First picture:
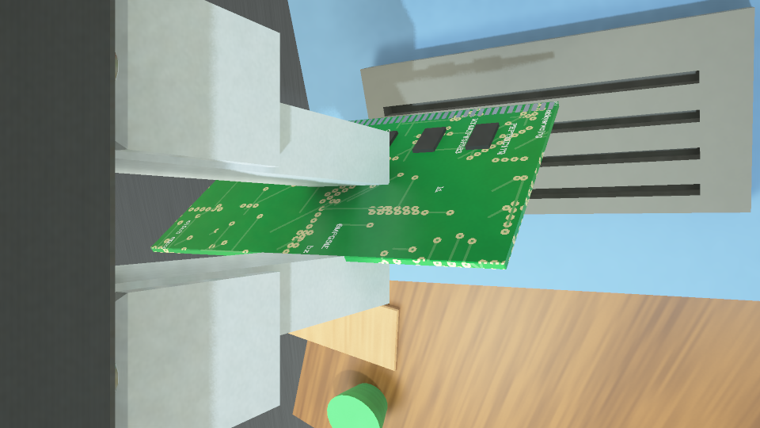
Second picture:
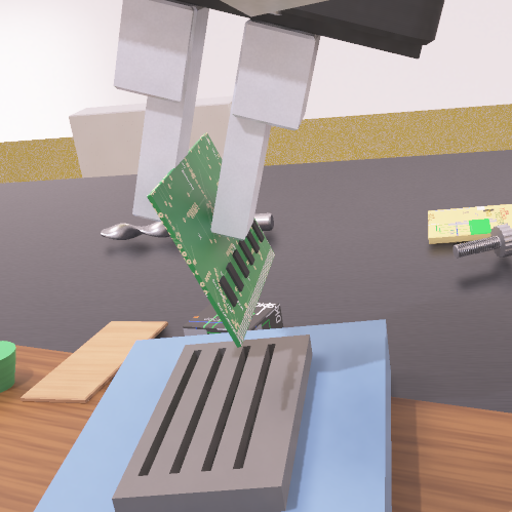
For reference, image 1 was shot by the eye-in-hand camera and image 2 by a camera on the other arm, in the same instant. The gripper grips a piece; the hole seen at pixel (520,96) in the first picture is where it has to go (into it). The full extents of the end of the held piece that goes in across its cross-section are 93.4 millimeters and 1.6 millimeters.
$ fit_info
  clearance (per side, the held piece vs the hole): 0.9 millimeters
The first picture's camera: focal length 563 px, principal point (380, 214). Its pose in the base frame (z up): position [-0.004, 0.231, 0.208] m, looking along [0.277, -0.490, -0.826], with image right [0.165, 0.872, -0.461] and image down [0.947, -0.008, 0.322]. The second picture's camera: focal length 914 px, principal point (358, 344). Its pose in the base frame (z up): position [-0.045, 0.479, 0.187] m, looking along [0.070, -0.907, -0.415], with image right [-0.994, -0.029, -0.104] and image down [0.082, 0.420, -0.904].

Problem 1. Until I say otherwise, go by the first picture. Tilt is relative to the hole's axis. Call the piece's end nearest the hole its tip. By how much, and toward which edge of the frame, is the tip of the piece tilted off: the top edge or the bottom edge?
19° toward the top edge
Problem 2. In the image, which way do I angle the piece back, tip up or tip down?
Tip down
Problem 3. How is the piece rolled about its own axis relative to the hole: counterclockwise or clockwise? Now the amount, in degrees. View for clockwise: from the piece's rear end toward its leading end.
Clockwise, 1 degree
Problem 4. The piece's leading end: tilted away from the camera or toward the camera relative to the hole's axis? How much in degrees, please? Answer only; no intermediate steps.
Toward, 7 degrees
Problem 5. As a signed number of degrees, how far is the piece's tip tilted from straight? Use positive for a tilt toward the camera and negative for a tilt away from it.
+7°
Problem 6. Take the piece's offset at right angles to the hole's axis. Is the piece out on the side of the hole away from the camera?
Yes
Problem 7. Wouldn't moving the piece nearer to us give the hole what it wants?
Yes
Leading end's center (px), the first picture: (392, 118)
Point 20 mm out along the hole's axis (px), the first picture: (501, 107)
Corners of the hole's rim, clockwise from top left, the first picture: (385, 106), (696, 70), (696, 83), (386, 116)
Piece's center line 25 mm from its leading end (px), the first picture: (357, 169)
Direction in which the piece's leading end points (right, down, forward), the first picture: [0.38, -0.63, 0.68]
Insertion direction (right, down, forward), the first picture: [0.46, -0.32, 0.83]
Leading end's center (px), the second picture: (258, 295)
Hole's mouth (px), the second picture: (256, 398)
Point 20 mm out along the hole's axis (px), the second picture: (248, 349)
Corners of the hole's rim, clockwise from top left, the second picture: (267, 345), (275, 344), (243, 467), (232, 467)
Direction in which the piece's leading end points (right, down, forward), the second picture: [0.44, 0.82, 0.36]
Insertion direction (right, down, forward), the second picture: [0.10, 0.90, 0.41]
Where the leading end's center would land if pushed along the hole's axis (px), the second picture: (269, 362)
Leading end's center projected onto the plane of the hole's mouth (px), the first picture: (430, 103)
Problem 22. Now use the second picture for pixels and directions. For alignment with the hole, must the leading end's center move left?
Yes
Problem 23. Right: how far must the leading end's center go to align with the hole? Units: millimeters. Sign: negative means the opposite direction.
-6.9
